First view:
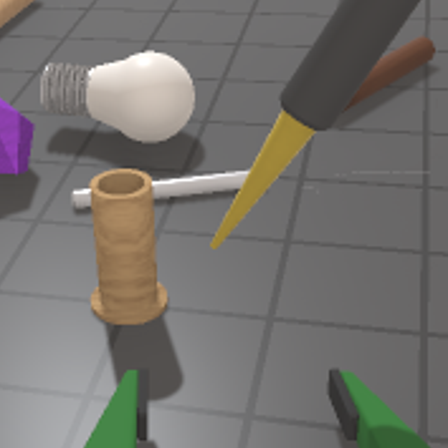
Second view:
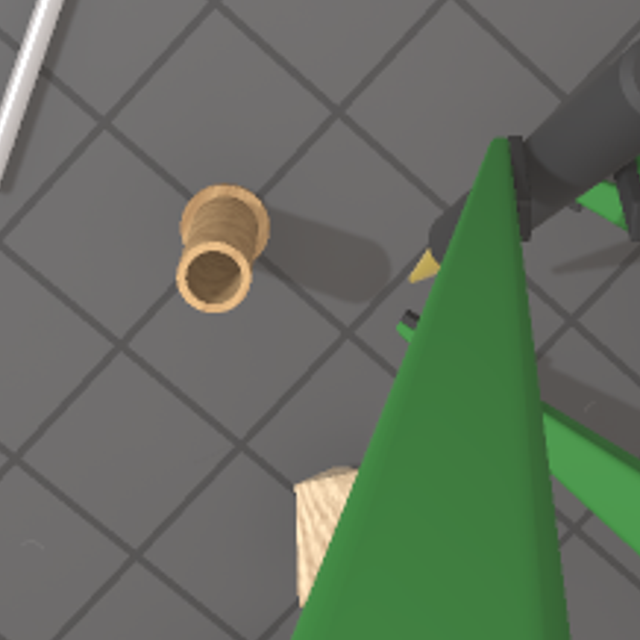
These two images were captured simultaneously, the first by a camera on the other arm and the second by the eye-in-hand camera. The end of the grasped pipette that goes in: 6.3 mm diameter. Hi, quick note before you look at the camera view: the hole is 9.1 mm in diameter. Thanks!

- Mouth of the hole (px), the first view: [120, 183]
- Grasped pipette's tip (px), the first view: [213, 247]
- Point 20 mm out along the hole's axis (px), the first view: [114, 84]
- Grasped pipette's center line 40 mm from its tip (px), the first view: [356, 36]
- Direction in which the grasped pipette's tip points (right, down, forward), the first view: [-0.48, 0.75, 0.46]
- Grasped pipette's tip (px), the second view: [412, 278]
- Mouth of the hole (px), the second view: [213, 277]
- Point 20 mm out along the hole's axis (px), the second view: [203, 322]
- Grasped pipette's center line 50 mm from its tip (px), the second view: [509, 202]
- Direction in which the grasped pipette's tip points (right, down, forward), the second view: [-0.25, 0.35, 0.90]
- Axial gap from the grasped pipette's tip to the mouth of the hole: 3 mm
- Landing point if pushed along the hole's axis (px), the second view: [411, 273]
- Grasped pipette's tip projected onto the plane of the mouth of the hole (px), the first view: [213, 259]
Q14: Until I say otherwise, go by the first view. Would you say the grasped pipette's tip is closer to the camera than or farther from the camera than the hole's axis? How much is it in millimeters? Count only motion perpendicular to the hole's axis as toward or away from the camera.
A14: Closer, 28 mm
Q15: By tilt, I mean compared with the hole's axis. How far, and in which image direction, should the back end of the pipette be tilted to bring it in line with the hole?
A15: 32.2° to the left
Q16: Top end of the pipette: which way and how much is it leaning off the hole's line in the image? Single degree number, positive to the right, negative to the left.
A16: 32.2°
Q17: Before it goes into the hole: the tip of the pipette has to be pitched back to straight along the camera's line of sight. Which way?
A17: Away from the lens
